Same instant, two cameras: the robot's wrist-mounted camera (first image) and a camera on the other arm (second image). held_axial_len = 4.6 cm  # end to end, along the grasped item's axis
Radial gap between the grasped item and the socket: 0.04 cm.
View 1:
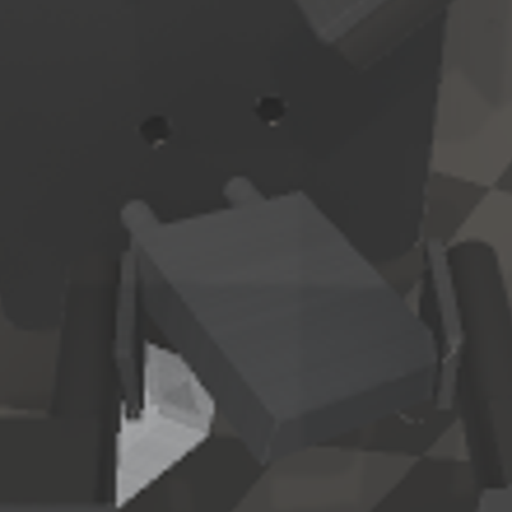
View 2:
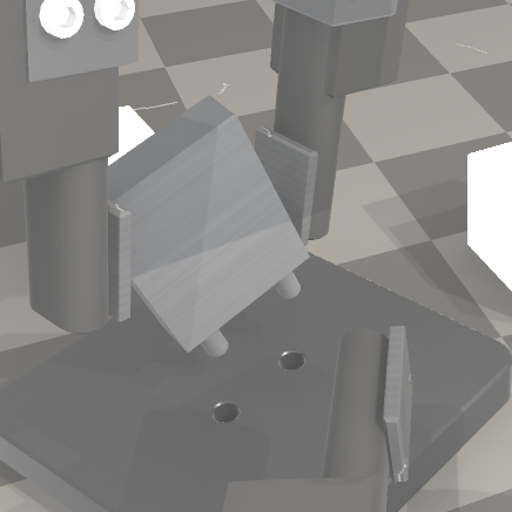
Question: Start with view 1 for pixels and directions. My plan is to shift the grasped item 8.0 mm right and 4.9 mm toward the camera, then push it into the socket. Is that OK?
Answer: No. Tilt the grasped item's tail end 17 degrees left and 6 degrees toward the camera, pivoting on its leading end. Roll it 14 degrees counterclockwise, as seen from its tail end. Then make that move, and guide it straight in.
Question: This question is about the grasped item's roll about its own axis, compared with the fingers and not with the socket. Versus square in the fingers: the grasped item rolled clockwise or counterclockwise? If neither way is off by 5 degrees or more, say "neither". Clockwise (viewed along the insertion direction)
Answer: clockwise
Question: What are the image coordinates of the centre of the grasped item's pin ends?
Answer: (183, 196)
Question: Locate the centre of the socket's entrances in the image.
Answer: (213, 121)
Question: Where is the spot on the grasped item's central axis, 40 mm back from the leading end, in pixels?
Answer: (336, 379)
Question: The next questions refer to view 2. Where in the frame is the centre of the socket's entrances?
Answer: (259, 385)
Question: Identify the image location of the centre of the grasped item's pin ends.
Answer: (255, 320)
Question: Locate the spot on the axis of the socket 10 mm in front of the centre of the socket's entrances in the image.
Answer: (252, 346)
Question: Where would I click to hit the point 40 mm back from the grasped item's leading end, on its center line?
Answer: (166, 179)
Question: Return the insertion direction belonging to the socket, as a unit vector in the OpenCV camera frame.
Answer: [-0.01, 0.75, 0.66]
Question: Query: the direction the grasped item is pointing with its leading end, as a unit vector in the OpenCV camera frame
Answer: [0.20, 0.57, 0.80]
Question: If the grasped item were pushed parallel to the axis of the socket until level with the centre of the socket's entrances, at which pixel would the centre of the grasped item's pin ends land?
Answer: (261, 353)
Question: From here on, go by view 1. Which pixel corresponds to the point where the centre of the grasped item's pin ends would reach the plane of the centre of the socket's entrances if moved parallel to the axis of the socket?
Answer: (172, 160)
